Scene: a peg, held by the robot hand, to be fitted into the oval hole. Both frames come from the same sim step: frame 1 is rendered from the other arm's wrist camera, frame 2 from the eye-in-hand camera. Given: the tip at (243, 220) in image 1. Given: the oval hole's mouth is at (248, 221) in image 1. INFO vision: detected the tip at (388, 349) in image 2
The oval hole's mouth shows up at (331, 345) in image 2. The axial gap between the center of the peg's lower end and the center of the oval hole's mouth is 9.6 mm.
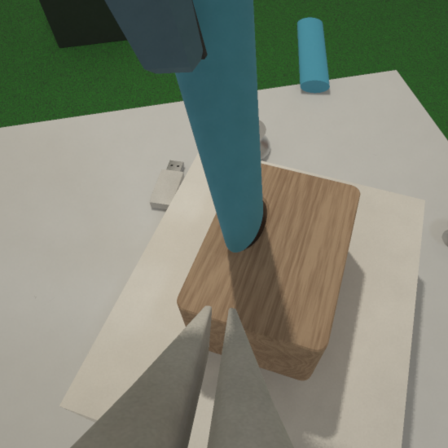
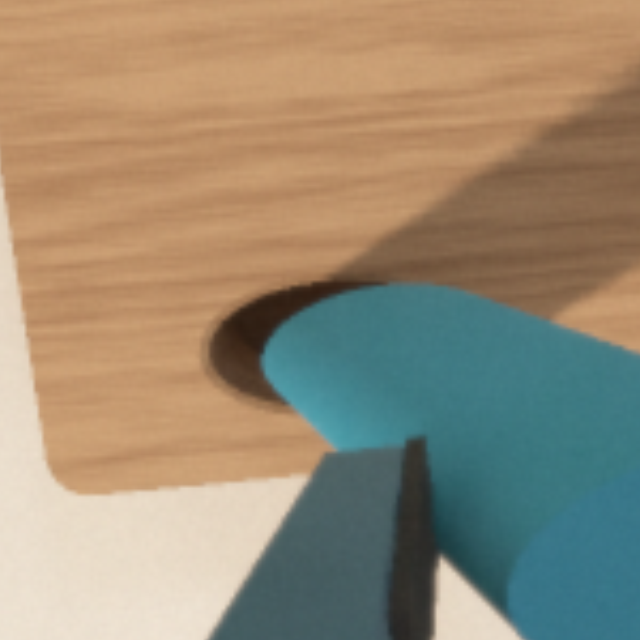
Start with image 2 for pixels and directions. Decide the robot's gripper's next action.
Swing the peg's back end 10° left, pivoting on its tip. Shift the peg 6.7 mm left and 0.7 mm down in the image. Then push it straight in.
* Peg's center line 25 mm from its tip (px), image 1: (239, 190)
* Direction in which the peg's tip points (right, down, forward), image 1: [0.04, 0.40, 0.92]
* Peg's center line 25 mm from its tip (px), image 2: (434, 375)
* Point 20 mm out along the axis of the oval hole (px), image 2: (326, 367)
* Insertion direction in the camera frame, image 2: [-0.07, -0.27, 0.96]
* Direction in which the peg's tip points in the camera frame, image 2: [-0.25, -0.25, 0.94]
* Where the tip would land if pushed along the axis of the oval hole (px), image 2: (388, 339)
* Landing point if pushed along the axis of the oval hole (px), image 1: (243, 233)
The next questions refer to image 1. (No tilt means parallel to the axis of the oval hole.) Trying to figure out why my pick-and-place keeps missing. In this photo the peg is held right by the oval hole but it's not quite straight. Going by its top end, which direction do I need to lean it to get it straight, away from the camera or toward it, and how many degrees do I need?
Away from the camera, 10°
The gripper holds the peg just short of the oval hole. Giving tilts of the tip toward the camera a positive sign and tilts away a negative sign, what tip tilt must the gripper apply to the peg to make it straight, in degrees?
+10°
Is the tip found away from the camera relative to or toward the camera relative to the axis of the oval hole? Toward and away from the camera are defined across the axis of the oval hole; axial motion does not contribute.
Toward
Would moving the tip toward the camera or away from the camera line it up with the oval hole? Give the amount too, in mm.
Away, 6.4 mm
